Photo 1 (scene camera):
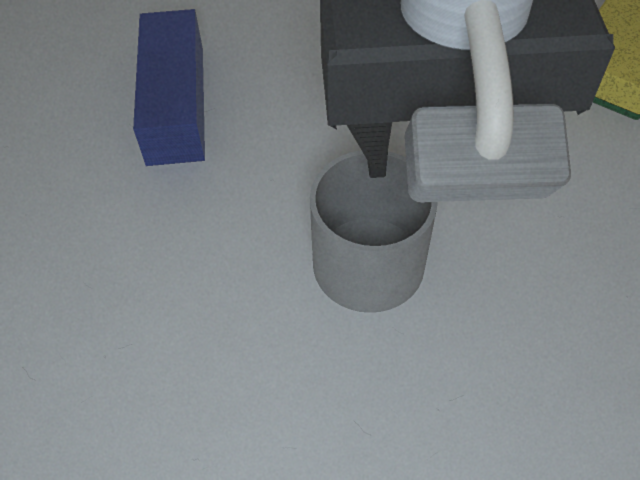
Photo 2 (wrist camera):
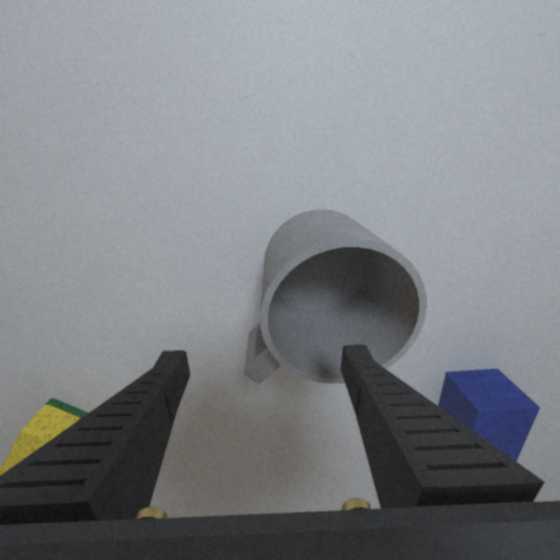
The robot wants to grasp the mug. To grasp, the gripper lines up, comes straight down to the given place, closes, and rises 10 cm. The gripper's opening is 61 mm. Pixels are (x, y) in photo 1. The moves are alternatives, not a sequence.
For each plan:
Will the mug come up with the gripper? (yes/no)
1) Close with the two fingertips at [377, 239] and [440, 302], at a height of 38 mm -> yes
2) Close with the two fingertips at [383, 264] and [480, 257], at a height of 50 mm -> no
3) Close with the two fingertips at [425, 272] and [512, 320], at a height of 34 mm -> no
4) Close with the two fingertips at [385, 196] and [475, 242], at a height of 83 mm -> no
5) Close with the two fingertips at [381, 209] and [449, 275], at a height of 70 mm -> yes
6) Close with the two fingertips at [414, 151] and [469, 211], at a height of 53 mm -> yes
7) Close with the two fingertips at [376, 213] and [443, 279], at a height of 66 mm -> yes
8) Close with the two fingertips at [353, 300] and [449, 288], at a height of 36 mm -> no
